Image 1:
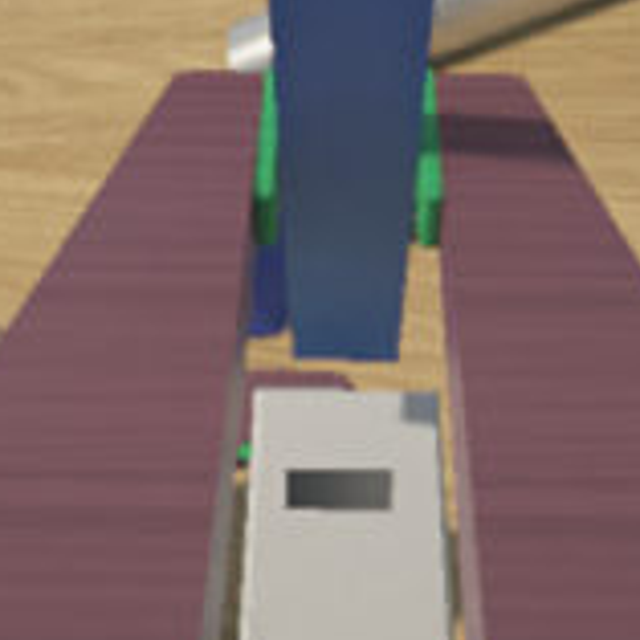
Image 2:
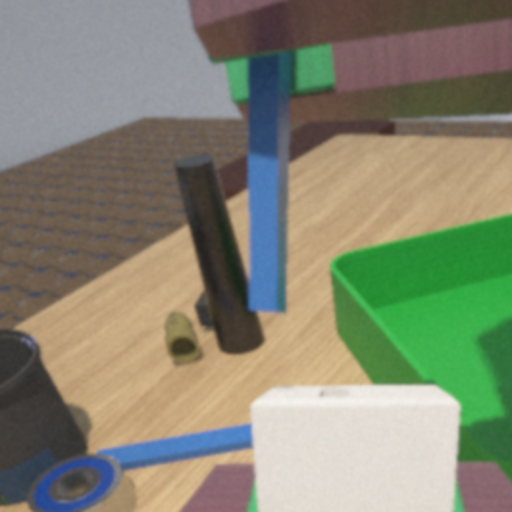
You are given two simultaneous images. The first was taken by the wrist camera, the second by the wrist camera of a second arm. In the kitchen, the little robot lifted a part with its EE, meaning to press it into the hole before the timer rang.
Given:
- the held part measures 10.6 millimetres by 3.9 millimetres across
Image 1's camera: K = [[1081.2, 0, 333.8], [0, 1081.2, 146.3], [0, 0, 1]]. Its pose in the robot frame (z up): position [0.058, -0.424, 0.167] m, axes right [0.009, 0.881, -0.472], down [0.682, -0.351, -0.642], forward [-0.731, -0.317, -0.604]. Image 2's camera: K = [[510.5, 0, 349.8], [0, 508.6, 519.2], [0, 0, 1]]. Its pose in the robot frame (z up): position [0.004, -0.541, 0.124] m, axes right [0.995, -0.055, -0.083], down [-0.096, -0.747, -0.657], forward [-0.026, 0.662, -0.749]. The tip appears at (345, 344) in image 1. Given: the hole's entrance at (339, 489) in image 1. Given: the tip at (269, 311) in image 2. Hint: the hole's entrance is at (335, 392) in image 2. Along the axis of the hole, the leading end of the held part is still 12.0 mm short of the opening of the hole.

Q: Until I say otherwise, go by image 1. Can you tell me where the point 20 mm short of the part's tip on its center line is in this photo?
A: (347, 235)
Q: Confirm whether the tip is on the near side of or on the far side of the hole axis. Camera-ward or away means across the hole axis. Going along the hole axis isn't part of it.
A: far side
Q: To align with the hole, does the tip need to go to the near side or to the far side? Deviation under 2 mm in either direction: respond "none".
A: near side
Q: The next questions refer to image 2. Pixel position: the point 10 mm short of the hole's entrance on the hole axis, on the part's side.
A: (333, 325)
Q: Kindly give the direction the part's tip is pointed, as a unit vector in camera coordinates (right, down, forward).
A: [-0.06, 0.93, 0.35]
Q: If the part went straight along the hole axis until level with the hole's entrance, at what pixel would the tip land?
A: (273, 392)
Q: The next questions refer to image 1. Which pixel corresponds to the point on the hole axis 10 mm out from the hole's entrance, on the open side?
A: (340, 444)
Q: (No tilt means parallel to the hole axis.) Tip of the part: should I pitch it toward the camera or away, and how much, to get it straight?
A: Toward, 3.9°
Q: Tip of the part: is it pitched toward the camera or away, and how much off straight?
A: Away, 3.9°
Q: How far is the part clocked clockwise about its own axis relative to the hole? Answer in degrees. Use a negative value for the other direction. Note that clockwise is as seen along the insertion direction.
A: 0.6
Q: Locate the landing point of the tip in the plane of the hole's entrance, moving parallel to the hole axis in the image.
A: (344, 402)
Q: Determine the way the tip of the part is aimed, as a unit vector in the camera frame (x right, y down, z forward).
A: [0.00, 0.61, 0.79]
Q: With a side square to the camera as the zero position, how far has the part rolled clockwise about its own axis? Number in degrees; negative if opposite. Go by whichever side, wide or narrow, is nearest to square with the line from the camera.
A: -0.1
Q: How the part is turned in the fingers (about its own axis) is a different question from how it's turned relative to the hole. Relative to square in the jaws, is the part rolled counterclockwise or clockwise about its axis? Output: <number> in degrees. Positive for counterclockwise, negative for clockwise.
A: 0.0
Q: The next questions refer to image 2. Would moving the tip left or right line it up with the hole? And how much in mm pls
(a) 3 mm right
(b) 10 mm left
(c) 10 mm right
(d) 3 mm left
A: c
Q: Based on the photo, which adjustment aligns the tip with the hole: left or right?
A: right
